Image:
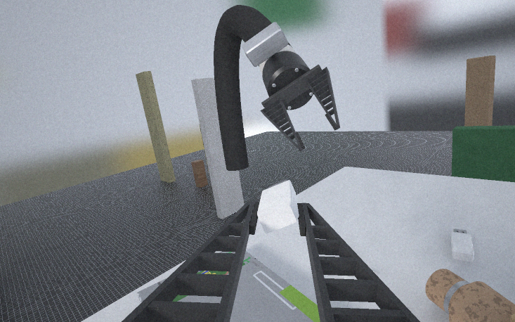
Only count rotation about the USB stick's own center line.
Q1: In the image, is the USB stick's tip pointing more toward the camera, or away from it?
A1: away

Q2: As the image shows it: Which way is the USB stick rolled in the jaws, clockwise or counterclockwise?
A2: counterclockwise

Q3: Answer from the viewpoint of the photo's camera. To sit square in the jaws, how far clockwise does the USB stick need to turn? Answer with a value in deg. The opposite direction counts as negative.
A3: 25

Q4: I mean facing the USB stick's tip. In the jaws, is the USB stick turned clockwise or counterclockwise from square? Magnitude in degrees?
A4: 25° clockwise
